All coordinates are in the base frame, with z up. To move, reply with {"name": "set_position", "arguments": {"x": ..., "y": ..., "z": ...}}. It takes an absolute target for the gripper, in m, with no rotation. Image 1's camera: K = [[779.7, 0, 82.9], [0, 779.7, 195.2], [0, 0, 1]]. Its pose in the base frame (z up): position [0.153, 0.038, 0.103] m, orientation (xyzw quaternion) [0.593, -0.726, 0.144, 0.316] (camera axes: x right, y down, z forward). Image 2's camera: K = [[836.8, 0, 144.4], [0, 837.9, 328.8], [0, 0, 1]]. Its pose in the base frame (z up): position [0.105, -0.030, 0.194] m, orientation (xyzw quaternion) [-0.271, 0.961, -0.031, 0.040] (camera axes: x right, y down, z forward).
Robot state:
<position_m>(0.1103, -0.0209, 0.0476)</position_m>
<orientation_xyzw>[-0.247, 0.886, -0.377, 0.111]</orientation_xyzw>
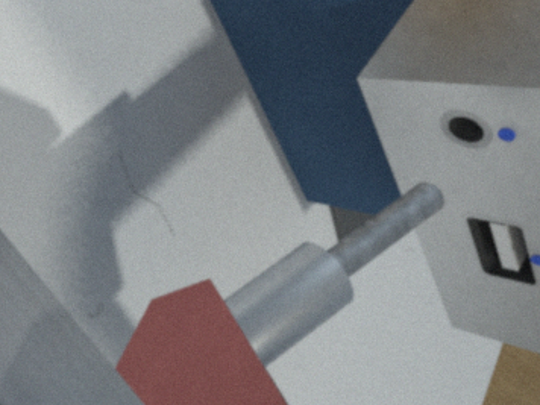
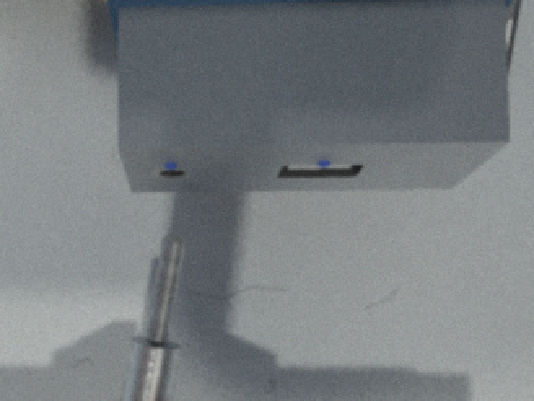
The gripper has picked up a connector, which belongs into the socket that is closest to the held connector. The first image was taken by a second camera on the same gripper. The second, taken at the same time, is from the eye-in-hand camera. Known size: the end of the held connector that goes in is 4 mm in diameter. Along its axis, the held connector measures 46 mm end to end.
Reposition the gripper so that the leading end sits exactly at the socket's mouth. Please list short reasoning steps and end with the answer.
Now at (0.1103, -0.0209, 0.0476)
Move by (0.0060, -0.0090, -0.0007)
x: 0.1103 + 0.0060 = 0.1163
y: -0.0209 - 0.0090 = -0.0299
z: 0.0476 - 0.0007 = 0.0469
Final answer: {"name": "set_position", "arguments": {"x": 0.1163, "y": -0.0299, "z": 0.0469}}
